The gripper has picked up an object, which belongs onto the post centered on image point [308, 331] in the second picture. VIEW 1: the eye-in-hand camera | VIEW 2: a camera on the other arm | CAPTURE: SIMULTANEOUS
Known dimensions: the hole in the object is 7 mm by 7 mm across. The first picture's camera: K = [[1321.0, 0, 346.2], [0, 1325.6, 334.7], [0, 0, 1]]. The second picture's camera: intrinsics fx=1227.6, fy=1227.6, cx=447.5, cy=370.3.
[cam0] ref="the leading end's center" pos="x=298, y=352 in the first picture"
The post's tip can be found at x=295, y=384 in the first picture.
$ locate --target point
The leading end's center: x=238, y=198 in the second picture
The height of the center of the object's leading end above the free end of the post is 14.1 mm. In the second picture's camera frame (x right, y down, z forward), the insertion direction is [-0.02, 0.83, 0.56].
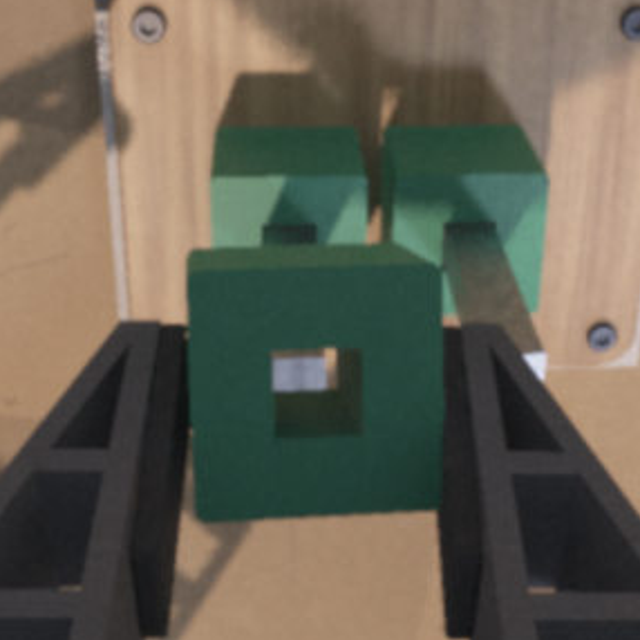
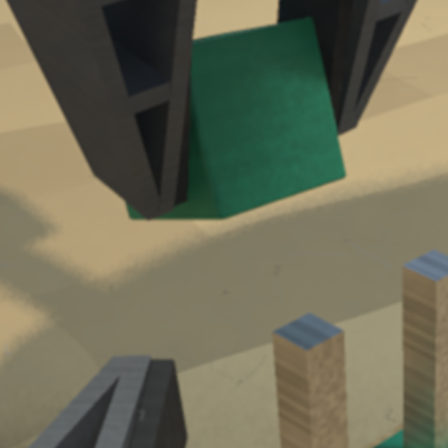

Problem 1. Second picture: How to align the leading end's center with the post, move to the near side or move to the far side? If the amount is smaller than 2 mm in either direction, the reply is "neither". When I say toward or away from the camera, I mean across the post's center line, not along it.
near side

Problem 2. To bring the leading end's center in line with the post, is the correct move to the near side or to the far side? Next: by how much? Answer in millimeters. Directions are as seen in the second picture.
near side, 9 mm

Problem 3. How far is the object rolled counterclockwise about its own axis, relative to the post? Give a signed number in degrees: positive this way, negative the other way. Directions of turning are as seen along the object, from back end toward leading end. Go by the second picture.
0

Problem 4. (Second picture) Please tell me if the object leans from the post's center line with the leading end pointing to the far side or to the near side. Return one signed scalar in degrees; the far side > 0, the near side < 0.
-17

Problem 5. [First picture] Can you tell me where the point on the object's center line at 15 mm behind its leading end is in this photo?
x=313, y=383

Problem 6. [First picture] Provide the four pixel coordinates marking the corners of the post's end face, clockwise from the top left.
x=265, y=359, x=325, y=358, x=325, y=409, x=266, y=410

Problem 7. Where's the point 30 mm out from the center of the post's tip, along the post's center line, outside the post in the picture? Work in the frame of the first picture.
x=303, y=560

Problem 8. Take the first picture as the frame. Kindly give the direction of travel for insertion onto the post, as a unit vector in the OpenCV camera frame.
[-0.06, -0.47, 0.88]

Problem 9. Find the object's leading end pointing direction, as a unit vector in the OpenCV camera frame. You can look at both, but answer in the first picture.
[-0.12, -0.15, 0.98]

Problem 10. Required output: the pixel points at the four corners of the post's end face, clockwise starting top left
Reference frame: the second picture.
x=272, y=331, x=309, y=312, x=344, y=330, x=306, y=350

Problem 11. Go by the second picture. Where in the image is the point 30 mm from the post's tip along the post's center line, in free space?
x=295, y=100

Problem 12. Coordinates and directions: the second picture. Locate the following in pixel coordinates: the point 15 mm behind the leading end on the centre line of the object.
x=207, y=75

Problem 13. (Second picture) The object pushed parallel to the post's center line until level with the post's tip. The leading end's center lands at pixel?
x=246, y=298

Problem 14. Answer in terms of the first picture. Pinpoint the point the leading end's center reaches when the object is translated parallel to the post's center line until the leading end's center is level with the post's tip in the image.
x=294, y=285

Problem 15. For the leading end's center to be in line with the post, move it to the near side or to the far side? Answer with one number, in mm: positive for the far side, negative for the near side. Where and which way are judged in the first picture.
12
